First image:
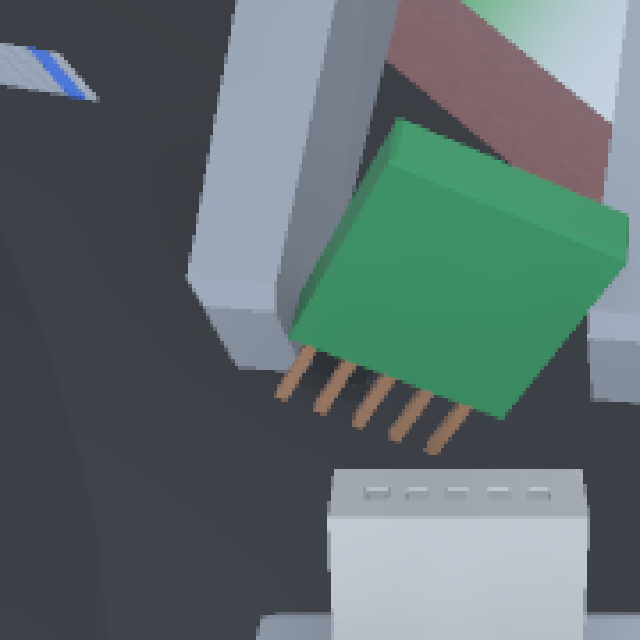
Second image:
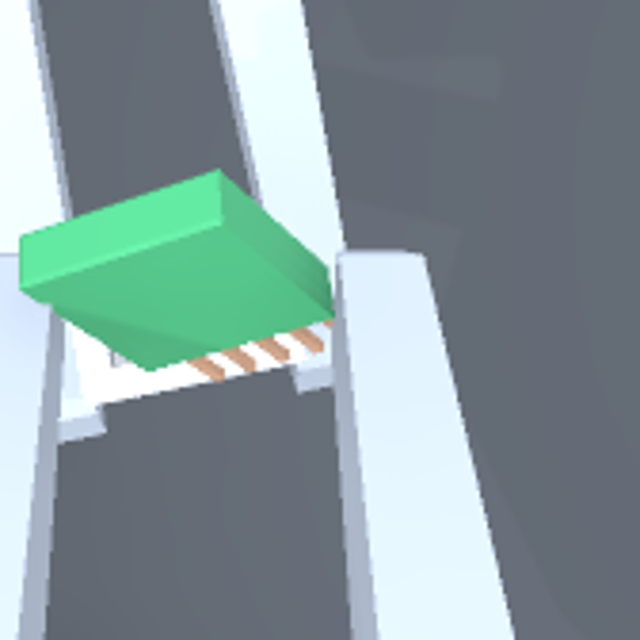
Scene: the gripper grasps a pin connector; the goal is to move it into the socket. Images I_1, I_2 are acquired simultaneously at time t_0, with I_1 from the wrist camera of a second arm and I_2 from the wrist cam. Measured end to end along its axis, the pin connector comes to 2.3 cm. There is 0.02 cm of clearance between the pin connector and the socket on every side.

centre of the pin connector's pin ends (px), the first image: [357, 422]
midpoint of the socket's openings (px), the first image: [458, 492]
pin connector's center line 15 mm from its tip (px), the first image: [454, 277]
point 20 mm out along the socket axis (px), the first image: [458, 189]
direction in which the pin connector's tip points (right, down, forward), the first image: [-0.41, 0.56, 0.72]
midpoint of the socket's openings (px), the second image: [188, 341]
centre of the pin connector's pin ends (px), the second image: [285, 357]
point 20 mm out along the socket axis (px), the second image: [186, 332]
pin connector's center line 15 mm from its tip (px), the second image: [178, 277]
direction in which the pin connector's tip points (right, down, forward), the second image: [0.47, 0.50, 0.73]
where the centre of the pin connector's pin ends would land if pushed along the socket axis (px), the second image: [282, 358]
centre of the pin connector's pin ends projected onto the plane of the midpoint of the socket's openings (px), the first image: [359, 473]

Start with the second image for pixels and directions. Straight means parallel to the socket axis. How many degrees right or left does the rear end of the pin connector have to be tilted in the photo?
28.6° right.

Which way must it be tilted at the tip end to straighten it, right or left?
left

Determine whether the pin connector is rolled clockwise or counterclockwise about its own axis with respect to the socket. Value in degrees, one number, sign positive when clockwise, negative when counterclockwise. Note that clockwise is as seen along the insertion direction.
1.6

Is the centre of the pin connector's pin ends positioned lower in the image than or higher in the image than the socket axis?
lower

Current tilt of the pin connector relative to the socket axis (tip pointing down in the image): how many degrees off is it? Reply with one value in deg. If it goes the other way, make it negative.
17.6

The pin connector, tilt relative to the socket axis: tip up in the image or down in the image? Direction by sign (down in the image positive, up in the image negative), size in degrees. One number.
17.6

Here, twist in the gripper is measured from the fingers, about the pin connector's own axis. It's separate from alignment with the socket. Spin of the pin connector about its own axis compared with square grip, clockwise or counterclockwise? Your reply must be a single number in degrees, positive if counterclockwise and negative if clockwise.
4.3

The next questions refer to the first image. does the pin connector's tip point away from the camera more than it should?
yes

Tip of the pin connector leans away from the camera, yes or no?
Yes

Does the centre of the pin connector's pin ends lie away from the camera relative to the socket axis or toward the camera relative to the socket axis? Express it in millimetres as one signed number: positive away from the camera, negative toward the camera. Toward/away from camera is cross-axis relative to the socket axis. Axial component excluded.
2.7

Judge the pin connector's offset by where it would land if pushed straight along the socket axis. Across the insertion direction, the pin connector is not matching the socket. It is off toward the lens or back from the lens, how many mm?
Back from the lens, 2.7 mm.
